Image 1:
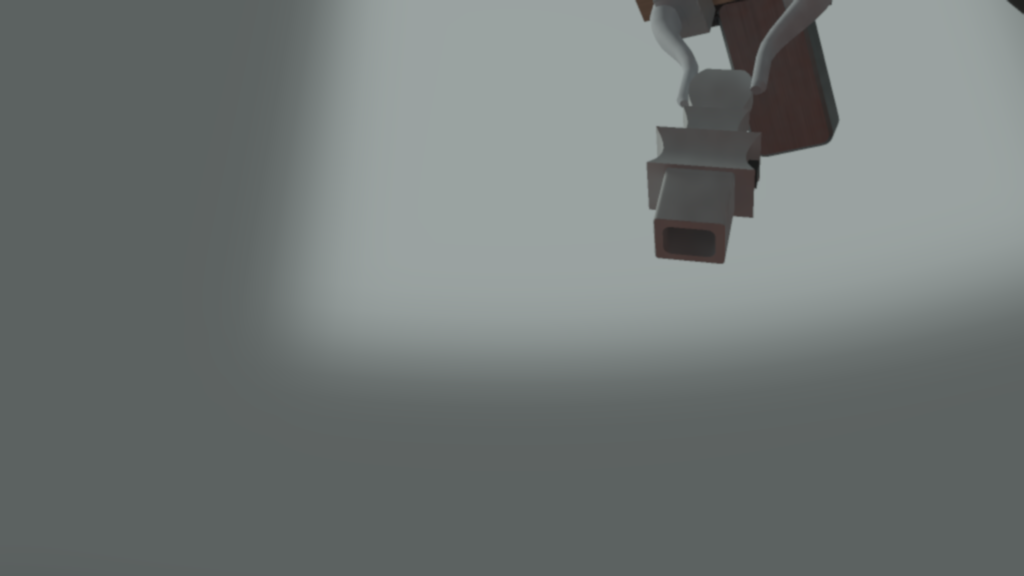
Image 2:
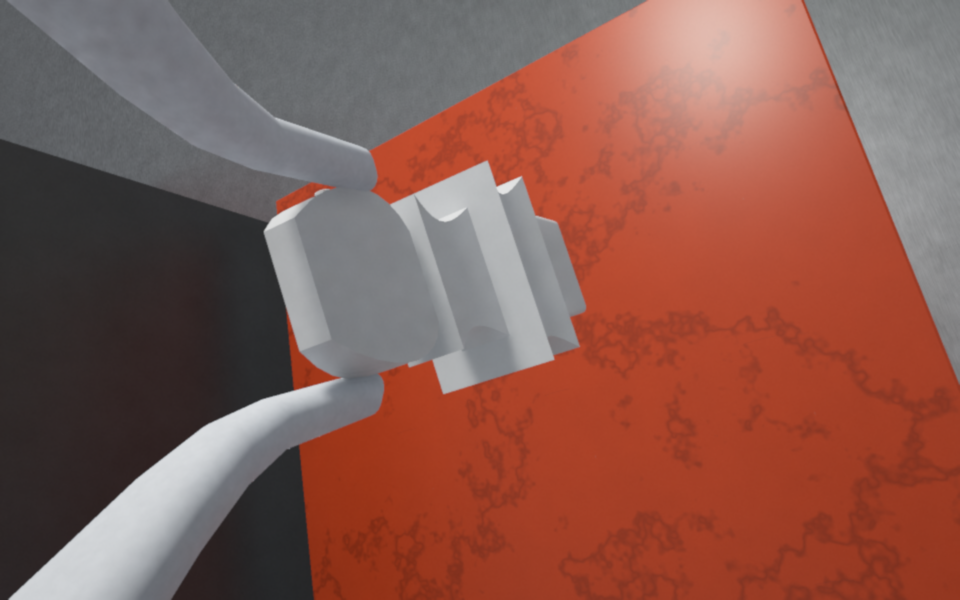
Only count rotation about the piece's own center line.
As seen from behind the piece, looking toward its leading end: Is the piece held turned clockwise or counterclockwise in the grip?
Counterclockwise
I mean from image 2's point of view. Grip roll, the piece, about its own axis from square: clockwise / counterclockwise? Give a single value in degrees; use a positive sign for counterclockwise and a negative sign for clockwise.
18
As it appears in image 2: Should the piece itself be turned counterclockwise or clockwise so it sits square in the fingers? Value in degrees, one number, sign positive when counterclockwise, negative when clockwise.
-18
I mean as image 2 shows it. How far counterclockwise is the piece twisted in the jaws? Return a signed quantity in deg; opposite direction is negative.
18
